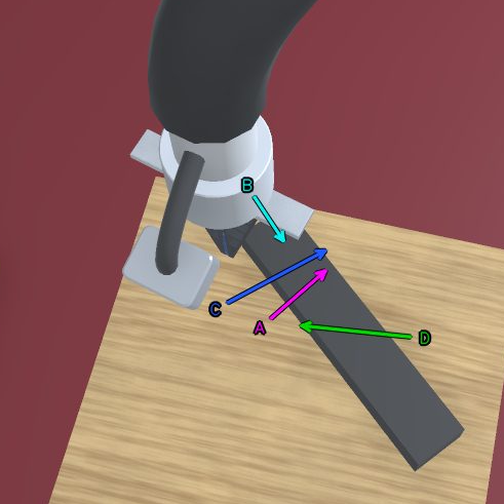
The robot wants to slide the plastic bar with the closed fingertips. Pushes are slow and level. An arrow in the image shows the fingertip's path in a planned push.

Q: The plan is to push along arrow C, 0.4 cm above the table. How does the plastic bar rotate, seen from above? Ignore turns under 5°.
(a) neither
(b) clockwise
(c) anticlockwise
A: b
